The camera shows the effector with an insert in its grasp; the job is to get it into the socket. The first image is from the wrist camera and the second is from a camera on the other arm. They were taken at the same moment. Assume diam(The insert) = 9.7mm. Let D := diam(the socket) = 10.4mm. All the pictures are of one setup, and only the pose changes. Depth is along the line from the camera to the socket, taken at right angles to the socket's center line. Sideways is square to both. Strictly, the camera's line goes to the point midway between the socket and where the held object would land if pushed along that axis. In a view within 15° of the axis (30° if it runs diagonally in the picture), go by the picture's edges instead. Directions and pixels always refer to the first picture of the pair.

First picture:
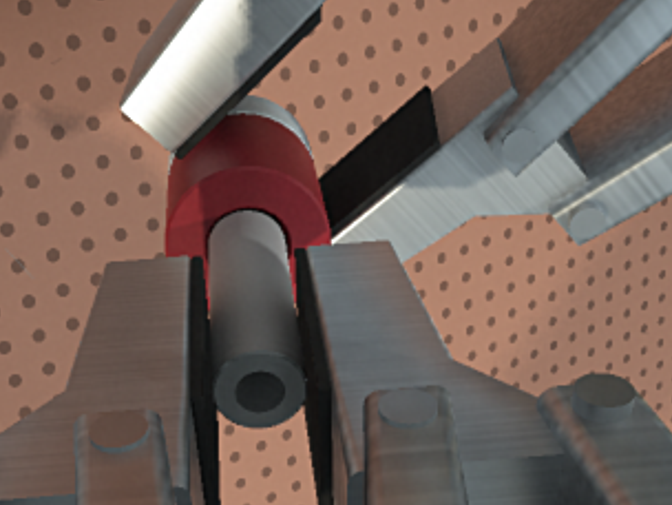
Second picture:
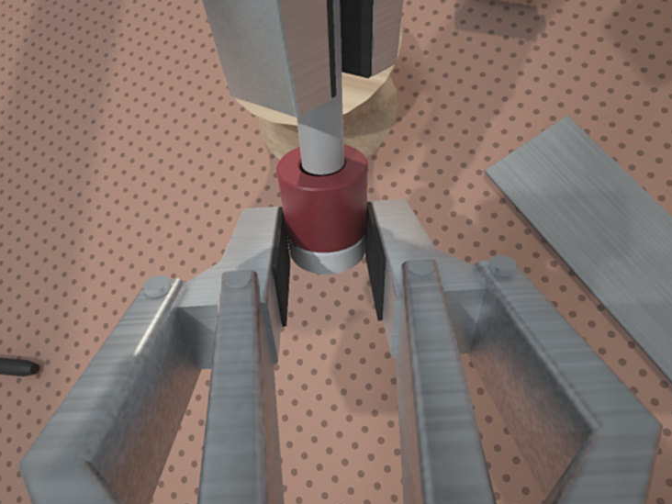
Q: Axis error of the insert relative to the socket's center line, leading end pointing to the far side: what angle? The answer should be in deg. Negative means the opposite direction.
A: 0
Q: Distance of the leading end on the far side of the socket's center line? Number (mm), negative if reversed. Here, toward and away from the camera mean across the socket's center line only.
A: -0.3

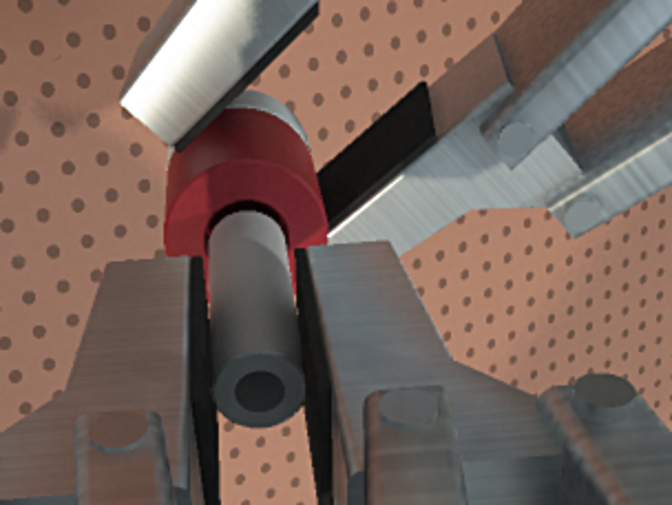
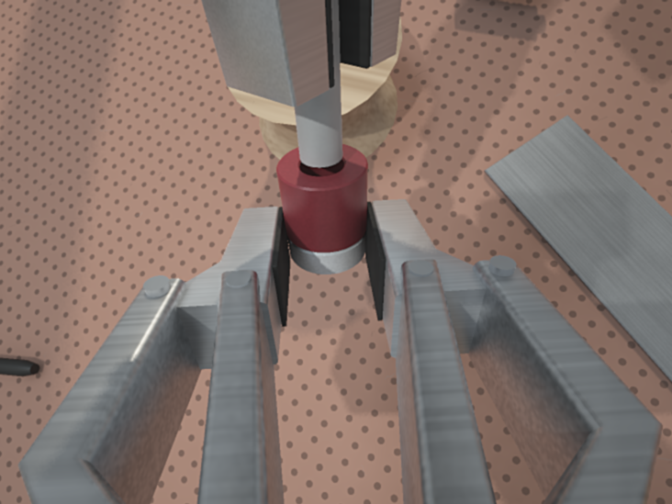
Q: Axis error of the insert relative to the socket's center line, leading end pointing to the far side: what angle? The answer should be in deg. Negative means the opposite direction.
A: 0
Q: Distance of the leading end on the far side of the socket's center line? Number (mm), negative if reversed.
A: 0.0

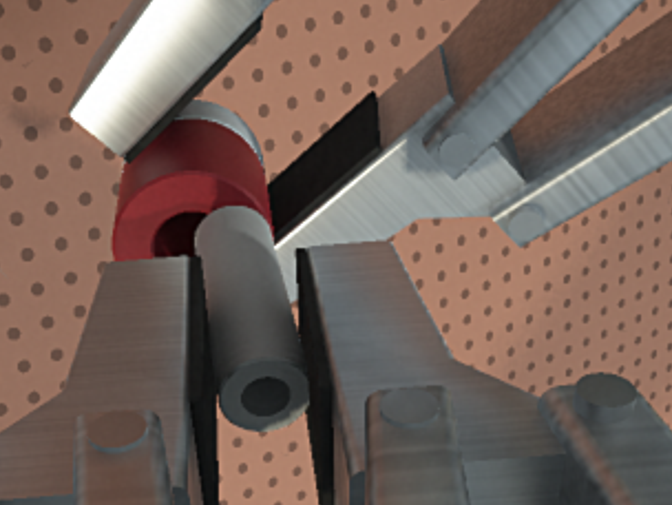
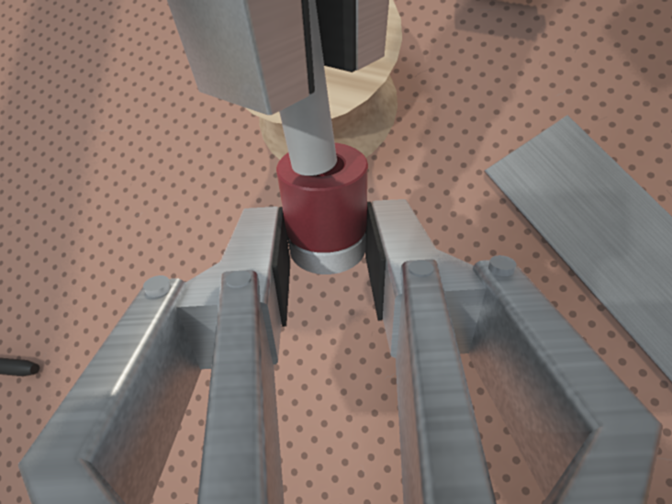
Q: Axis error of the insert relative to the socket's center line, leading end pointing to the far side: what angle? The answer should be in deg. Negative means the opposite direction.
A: -3
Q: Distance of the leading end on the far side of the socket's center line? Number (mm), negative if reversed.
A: -3.0

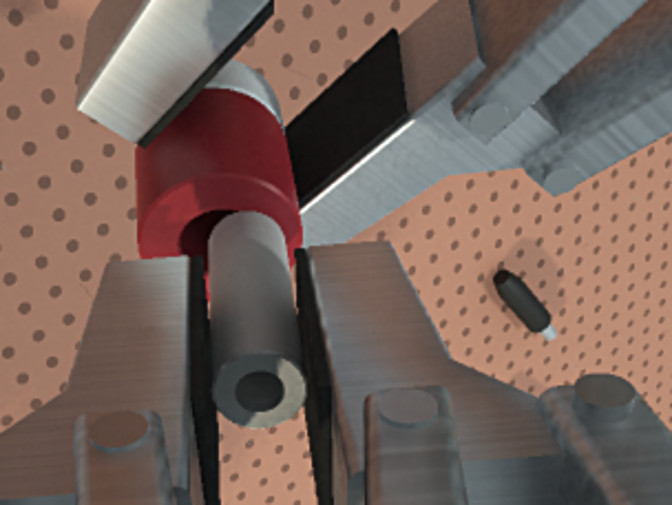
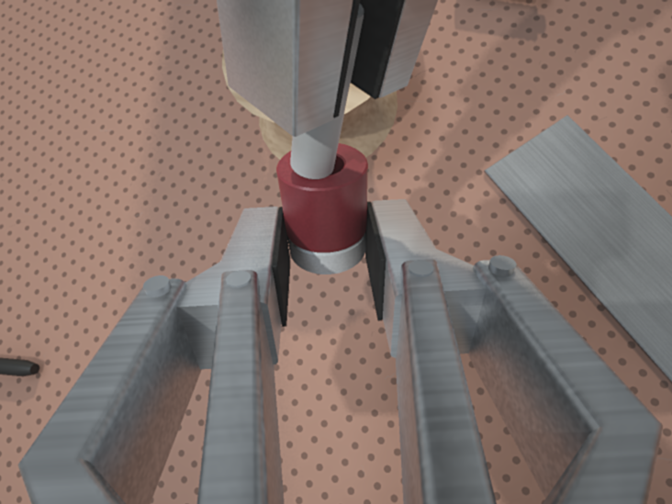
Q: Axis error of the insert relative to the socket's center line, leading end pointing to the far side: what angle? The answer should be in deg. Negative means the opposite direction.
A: 14
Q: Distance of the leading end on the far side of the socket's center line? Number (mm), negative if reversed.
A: -0.2

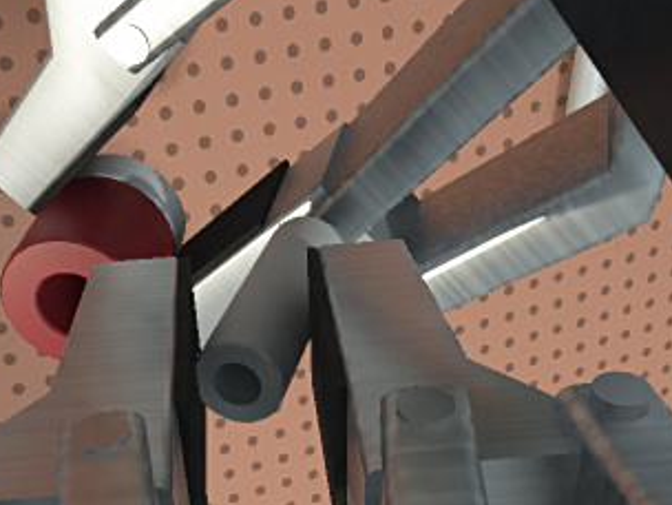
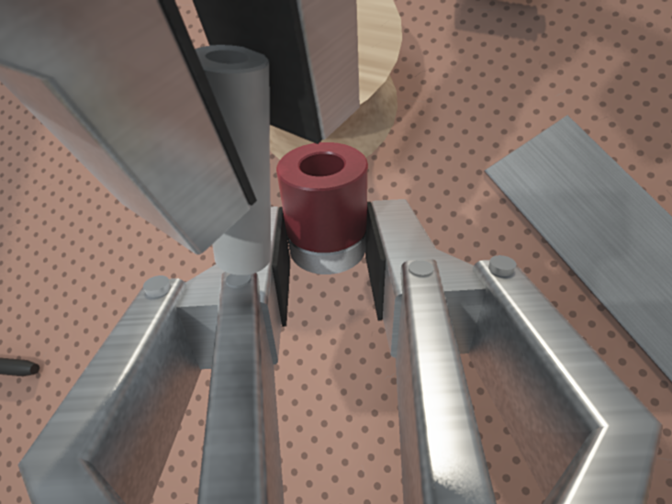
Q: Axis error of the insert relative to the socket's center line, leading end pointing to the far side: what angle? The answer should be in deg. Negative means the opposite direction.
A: 2
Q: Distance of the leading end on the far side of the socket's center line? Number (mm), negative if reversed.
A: -22.3
